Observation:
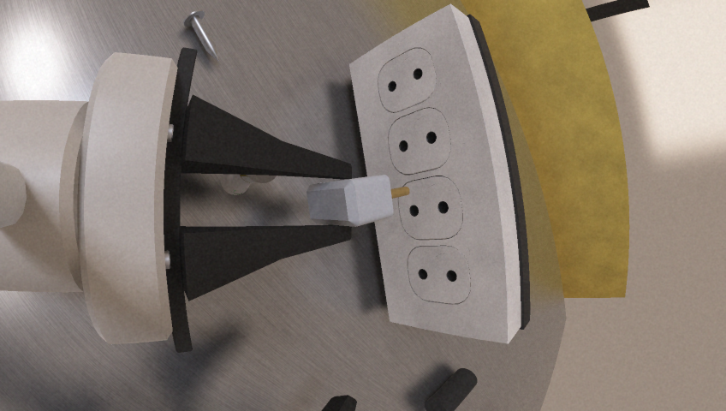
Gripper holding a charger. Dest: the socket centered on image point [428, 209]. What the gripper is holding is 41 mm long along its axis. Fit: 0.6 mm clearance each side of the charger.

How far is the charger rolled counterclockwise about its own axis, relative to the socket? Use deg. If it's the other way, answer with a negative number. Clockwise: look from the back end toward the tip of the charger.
-5
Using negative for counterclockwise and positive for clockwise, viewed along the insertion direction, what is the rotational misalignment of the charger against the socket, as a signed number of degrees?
+5°
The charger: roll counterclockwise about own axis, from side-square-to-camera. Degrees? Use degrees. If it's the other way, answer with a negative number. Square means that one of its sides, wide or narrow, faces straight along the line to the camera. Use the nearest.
-6
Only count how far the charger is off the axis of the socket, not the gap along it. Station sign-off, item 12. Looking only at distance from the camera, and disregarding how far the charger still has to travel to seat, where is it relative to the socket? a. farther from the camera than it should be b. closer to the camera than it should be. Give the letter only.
a
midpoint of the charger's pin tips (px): (392, 191)
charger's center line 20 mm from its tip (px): (363, 197)
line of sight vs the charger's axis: 44°
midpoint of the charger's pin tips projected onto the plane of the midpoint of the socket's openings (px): (411, 189)
